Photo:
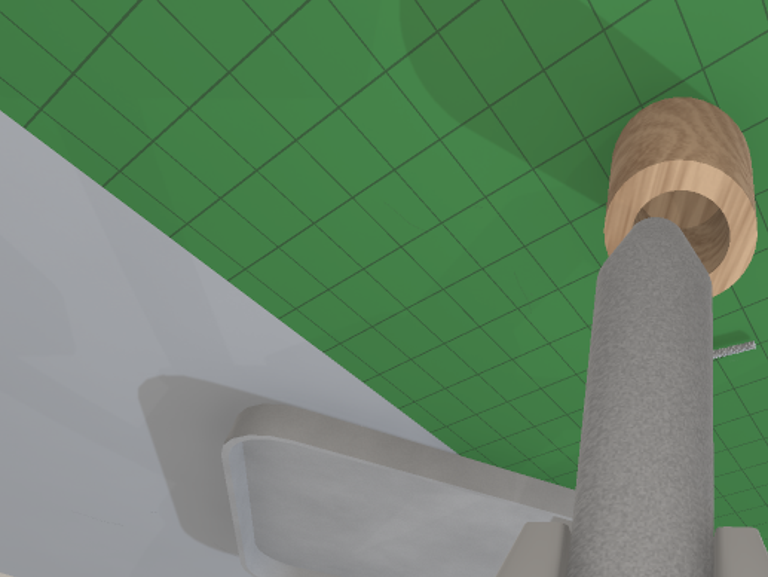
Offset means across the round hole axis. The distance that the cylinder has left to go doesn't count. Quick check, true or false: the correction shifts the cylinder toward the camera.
False
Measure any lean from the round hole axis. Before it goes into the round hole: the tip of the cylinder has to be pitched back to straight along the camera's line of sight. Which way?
Away from the lens
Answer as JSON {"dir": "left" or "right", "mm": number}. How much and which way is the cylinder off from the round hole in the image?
{"dir": "left", "mm": 5}
